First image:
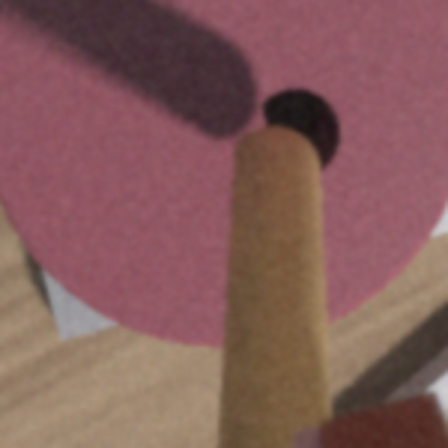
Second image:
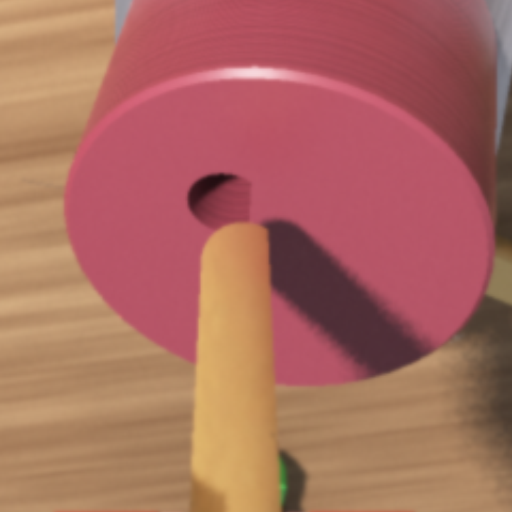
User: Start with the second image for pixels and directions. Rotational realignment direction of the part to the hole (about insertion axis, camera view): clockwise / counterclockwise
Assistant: clockwise
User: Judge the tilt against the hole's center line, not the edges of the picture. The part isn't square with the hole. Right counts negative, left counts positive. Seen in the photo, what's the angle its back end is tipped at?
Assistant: -6°
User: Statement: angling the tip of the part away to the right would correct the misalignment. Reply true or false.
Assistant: true
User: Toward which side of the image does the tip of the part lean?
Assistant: Left
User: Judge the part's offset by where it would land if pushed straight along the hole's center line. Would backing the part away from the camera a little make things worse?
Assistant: No
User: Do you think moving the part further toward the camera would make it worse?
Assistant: Yes
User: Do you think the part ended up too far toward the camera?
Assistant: Yes
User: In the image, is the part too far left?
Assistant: No
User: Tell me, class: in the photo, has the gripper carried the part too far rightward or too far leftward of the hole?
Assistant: It has carried it too far rightward.
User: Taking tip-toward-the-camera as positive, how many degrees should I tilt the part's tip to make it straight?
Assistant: 19 degrees
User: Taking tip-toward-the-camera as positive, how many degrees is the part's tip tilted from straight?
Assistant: -19 degrees
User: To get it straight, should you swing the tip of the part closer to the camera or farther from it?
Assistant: closer
